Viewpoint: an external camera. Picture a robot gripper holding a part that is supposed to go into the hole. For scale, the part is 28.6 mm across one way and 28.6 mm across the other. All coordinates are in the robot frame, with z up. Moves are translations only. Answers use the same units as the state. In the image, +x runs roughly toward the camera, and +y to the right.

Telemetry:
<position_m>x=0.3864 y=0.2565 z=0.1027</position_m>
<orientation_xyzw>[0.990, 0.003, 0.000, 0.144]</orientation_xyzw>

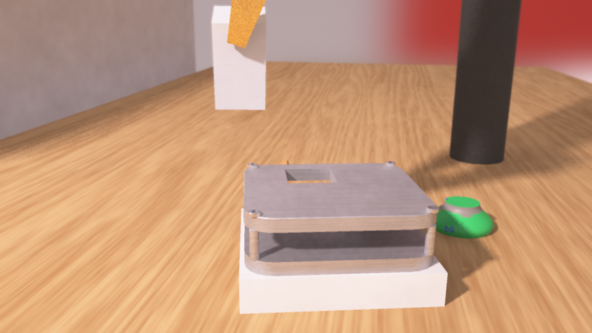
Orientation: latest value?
[0.990, 0.003, 0.000, 0.144]
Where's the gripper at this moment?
x=0.3864 y=0.2565 z=0.1027
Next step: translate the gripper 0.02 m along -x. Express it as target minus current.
x=-0.0200 y=0.0000 z=0.0000
